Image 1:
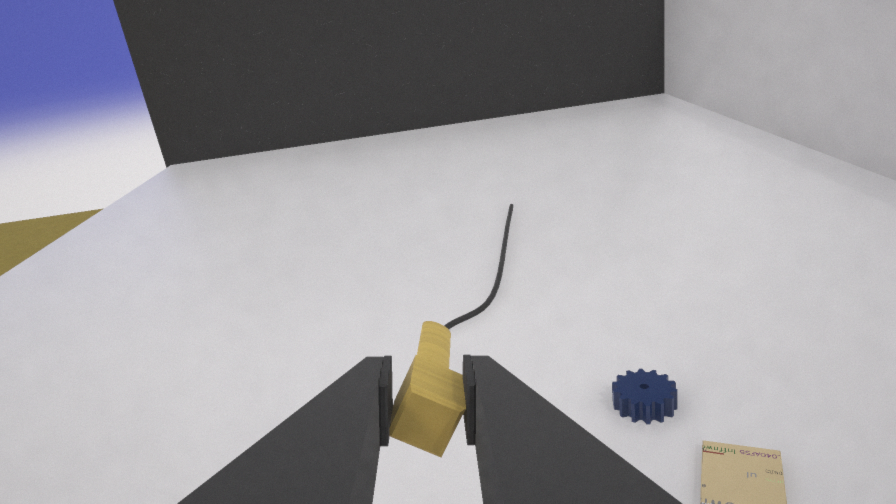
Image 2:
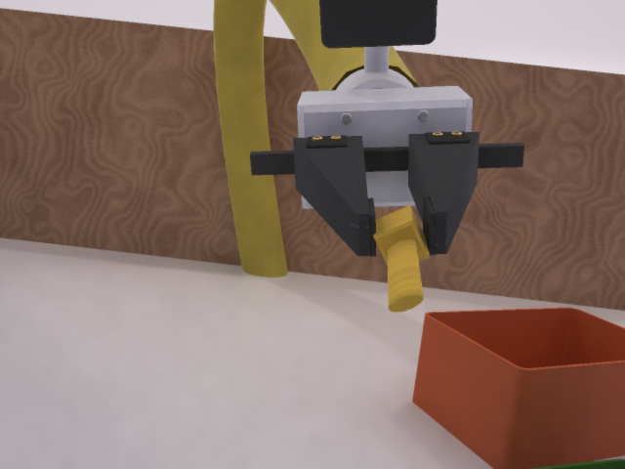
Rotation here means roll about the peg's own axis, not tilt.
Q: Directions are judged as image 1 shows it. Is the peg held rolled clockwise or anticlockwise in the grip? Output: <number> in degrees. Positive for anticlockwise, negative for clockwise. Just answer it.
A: -24
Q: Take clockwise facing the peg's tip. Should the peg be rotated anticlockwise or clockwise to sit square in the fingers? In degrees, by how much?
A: clockwise, 24°
